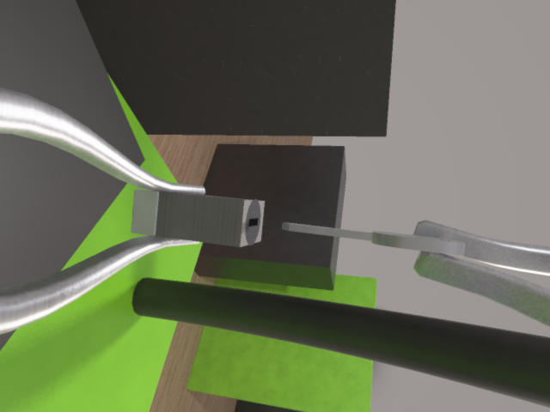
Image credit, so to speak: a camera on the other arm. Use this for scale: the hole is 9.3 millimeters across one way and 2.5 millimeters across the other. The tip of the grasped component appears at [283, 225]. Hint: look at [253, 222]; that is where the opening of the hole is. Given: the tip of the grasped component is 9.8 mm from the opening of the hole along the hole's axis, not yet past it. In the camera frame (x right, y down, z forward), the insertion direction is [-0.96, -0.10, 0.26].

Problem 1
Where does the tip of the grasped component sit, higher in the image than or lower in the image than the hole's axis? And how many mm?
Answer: 0.1 mm lower

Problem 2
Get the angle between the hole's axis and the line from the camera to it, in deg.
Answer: 72

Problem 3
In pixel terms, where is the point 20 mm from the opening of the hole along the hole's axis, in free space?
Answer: [315, 229]

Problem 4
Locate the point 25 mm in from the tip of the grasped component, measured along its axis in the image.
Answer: [364, 235]

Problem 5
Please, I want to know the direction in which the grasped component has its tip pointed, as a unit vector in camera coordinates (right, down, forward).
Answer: [-0.96, -0.10, 0.27]

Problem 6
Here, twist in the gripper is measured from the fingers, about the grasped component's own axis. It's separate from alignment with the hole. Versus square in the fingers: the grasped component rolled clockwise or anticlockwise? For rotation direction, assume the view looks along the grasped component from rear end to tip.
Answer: Clockwise

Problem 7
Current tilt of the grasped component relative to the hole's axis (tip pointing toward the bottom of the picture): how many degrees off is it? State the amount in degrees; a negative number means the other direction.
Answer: 0

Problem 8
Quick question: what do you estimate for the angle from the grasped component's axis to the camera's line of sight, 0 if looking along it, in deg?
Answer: 76

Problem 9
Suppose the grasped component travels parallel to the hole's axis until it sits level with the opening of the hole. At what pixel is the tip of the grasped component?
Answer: [253, 222]
